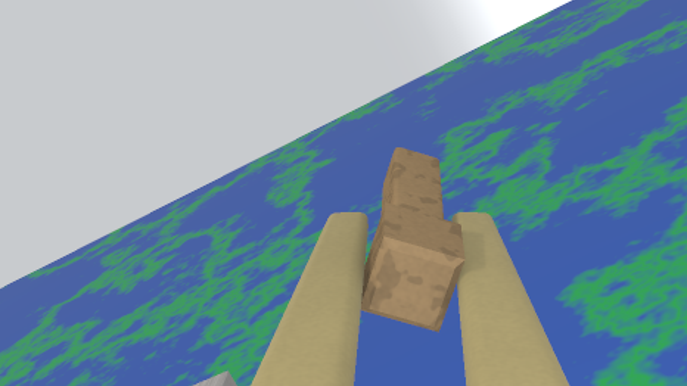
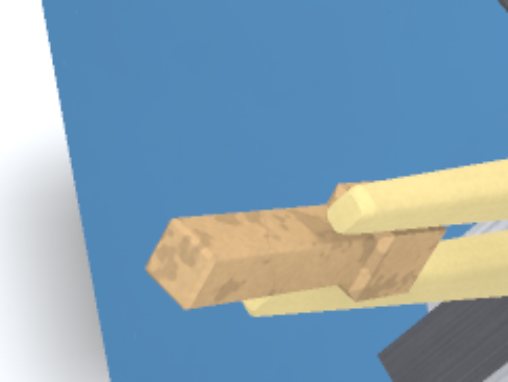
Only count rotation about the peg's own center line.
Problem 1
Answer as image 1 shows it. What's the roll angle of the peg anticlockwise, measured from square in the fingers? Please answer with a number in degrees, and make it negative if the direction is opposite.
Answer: -17.4

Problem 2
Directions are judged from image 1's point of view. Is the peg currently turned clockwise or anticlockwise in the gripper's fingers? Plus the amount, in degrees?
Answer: clockwise, 17.4°

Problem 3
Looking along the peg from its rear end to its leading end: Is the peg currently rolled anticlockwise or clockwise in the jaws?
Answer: clockwise
